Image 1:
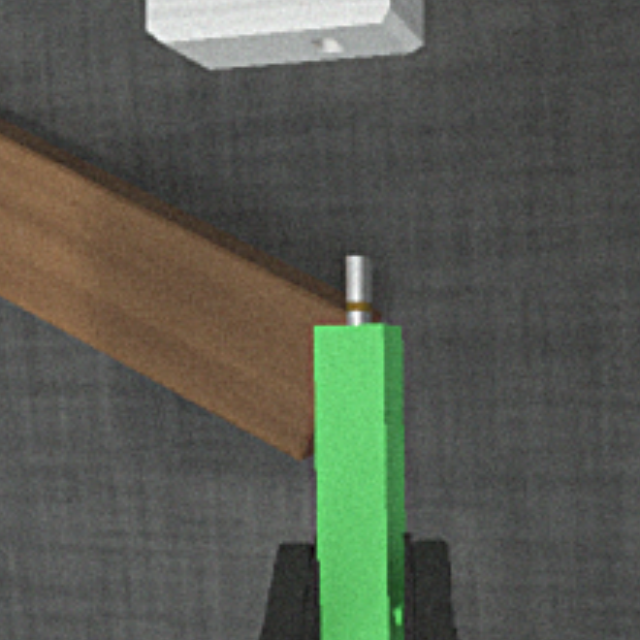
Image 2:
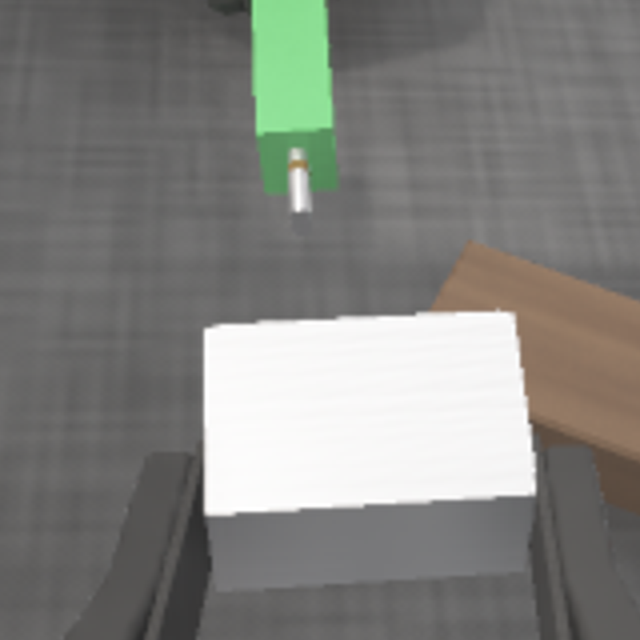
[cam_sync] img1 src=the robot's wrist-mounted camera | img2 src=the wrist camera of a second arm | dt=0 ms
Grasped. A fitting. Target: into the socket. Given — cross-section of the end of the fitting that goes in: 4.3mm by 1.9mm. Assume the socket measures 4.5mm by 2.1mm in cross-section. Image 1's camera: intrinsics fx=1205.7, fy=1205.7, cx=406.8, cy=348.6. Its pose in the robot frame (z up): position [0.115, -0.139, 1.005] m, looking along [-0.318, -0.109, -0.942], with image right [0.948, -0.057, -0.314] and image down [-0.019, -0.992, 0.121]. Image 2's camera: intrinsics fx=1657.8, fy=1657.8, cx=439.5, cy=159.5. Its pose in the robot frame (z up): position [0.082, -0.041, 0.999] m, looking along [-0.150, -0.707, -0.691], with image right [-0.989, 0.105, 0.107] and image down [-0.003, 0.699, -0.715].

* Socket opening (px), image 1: (326, 45)
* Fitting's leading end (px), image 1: (358, 257)
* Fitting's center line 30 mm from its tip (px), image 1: (363, 555)
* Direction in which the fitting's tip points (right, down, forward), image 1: [-0.02, -1.00, 0.01]
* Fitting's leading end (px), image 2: (301, 223)
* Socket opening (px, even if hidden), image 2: (312, 359)
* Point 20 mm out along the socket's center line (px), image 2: (302, 159)
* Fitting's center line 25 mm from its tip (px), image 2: (291, 18)
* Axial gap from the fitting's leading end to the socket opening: 19.3 mm
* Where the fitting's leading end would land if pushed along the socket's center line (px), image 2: (310, 413)
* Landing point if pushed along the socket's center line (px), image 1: (355, 66)
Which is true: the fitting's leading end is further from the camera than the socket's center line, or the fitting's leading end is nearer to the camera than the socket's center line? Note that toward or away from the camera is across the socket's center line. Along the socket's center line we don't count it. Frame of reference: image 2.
Further
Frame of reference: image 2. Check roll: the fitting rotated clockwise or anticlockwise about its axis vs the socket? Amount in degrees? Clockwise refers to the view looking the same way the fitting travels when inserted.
Can't tell exactly from this view: somewhere between 7.0° clockwise and 26.0° anticlockwise. I'd look again from closer, or from another side.
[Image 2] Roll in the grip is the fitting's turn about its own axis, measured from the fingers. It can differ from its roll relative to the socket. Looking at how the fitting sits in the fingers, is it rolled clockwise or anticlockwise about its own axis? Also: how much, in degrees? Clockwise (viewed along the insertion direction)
Can't tell exactly from this view: probably between 2.0° clockwise and 31.0° anticlockwise. A closer look or another angle would help.
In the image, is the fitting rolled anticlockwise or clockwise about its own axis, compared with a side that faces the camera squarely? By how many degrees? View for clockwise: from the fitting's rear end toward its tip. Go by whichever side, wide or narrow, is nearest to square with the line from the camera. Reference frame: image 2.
Can't tell exactly from this view: probably between 29.0° clockwise and 3.0° anticlockwise. I'd look again from closer, or from another side.
